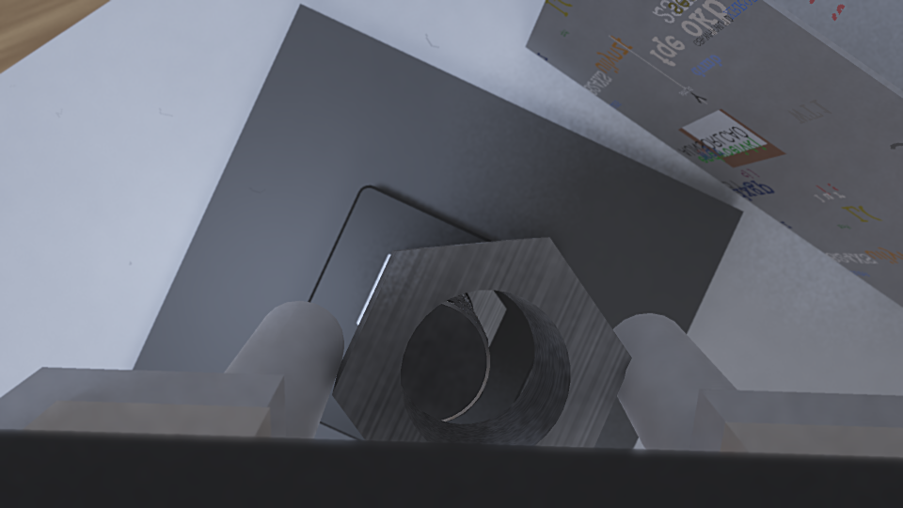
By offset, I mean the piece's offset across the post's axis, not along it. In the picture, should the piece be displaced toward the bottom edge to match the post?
Yes
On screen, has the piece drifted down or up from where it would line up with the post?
Up
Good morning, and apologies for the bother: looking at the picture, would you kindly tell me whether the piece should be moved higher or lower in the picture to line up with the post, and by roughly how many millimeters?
Lower, by 2 mm
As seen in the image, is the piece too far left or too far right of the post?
Too far right
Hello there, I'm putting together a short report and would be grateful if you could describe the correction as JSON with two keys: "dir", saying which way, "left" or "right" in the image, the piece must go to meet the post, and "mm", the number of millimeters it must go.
{"dir": "left", "mm": 6}
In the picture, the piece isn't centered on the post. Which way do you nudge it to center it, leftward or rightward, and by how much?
Leftward, 6 mm
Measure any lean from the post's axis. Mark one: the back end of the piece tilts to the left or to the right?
right
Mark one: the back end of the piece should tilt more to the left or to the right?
left
